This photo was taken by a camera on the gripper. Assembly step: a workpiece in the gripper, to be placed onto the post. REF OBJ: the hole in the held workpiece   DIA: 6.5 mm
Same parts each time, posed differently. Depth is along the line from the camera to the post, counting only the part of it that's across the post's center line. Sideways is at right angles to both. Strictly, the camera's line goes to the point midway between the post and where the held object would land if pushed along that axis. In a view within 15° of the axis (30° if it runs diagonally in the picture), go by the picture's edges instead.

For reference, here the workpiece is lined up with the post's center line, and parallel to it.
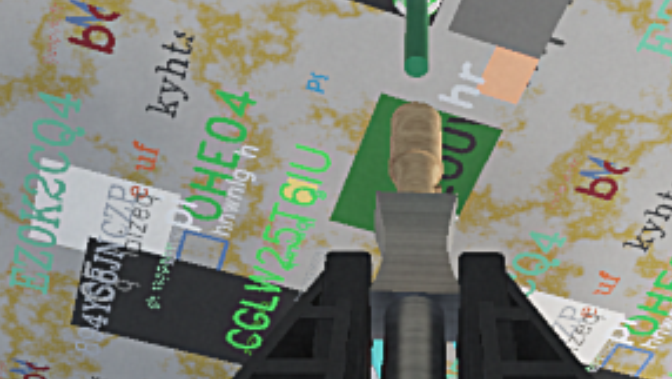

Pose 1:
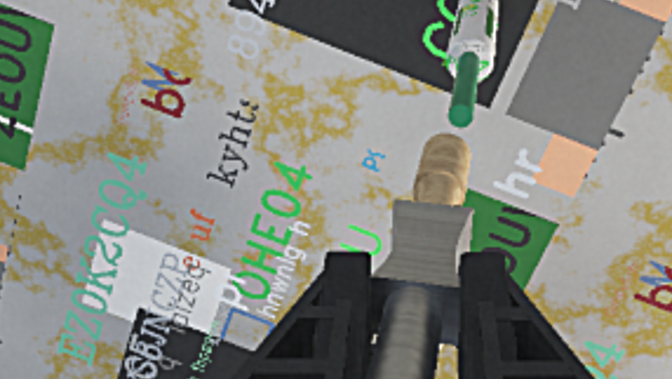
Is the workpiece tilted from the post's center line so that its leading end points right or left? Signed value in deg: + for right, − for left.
+1
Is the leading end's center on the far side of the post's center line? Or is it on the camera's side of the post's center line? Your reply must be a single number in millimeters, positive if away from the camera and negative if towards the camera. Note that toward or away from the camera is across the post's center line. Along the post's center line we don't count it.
0
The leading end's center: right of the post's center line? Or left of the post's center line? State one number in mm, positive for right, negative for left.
-2
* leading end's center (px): (446, 154)

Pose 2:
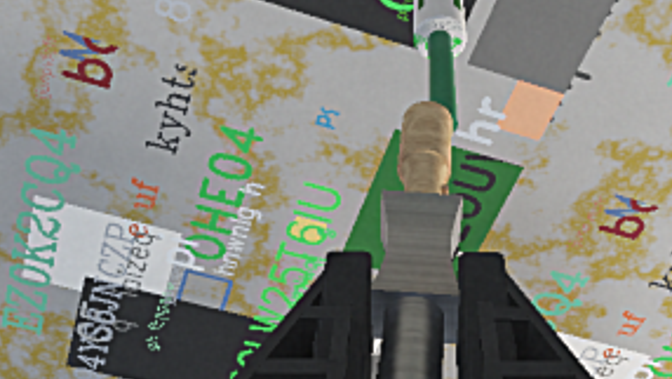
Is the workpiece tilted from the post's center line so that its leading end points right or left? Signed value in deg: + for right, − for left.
+3
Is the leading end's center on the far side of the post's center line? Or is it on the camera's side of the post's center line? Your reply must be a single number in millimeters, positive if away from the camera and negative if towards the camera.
-1
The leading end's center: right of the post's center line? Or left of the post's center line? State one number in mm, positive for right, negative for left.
-4
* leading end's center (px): (427, 120)

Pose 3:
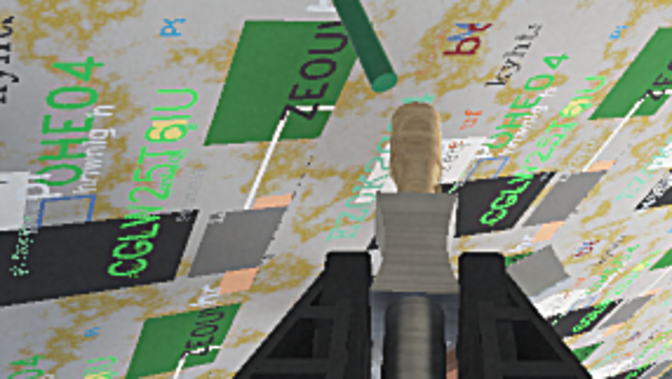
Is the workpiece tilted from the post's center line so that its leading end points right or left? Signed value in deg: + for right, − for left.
+15
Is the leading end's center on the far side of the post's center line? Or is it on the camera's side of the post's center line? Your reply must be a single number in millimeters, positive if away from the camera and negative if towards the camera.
+5
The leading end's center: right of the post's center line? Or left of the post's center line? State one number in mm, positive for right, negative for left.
+3
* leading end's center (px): (416, 121)

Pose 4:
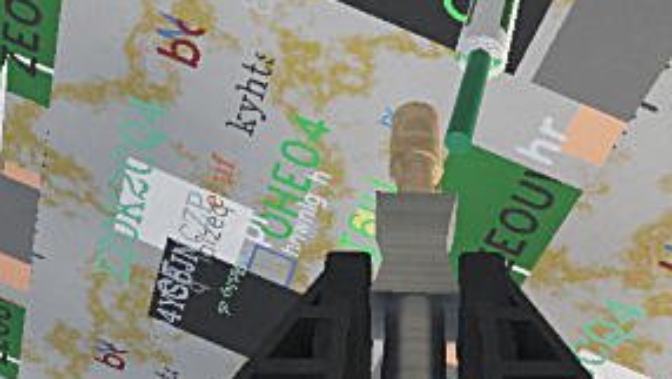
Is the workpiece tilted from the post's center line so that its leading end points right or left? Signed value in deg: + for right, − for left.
-11
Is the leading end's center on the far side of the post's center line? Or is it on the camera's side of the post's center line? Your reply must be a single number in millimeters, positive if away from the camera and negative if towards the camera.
-5
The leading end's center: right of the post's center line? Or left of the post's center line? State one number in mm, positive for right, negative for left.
-10
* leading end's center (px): (416, 121)

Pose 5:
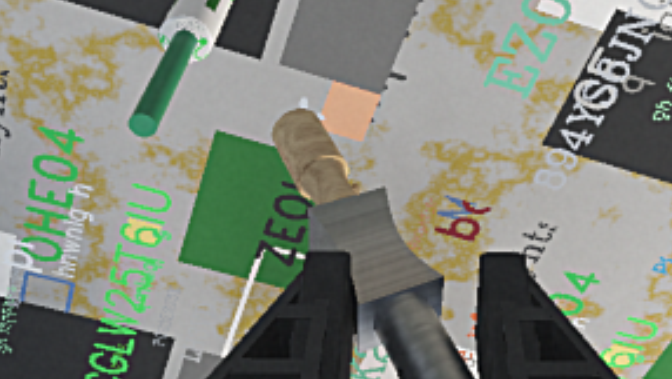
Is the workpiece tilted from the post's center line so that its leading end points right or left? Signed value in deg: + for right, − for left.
-24
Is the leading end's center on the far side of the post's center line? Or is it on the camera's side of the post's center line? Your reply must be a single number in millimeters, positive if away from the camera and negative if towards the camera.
-14
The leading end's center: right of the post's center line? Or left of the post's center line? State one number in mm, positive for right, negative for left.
+30
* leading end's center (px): (295, 129)

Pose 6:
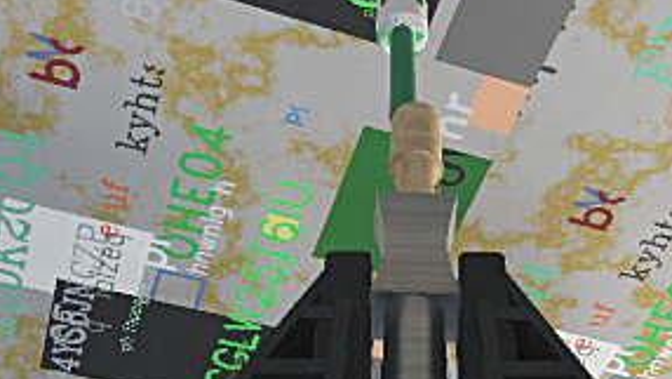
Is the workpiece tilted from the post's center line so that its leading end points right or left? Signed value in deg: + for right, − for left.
+2
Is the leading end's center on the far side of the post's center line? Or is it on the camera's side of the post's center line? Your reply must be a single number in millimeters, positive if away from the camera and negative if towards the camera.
-1
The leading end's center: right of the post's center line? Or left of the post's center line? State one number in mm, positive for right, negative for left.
+3
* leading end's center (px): (416, 121)

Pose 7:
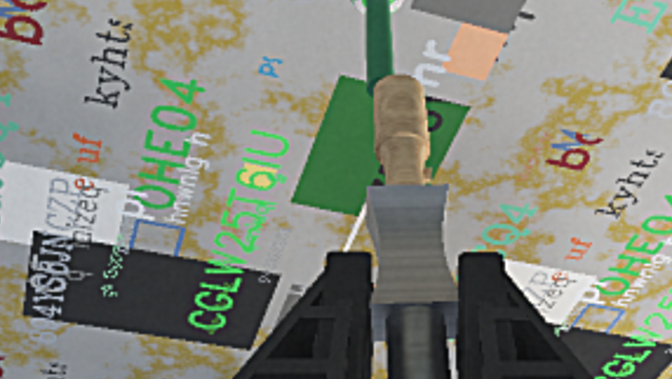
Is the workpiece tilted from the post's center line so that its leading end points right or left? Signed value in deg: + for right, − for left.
0
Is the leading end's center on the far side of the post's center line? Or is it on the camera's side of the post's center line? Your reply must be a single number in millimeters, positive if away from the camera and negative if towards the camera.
-1
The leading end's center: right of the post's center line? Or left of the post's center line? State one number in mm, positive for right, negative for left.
+4
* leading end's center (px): (398, 91)
